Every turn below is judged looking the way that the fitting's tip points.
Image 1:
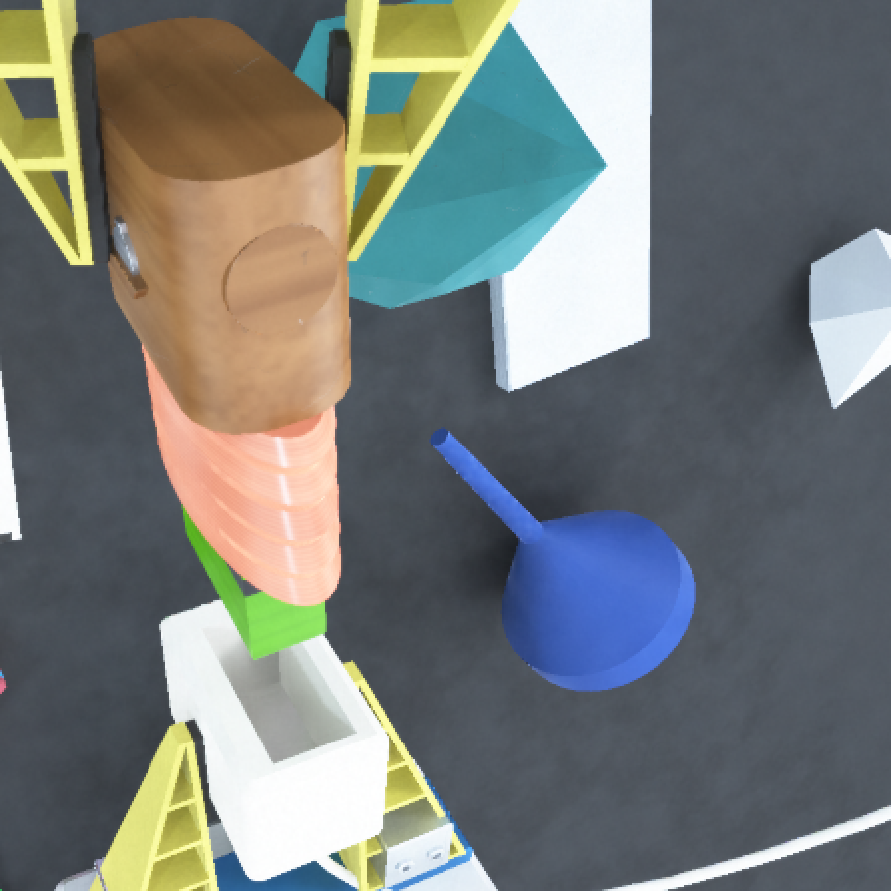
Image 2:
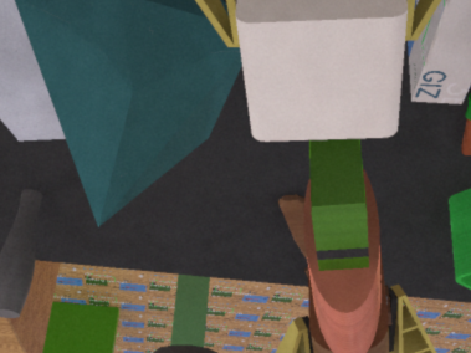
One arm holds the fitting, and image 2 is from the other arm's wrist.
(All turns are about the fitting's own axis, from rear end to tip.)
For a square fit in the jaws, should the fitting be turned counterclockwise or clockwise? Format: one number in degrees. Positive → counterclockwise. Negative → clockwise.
-21
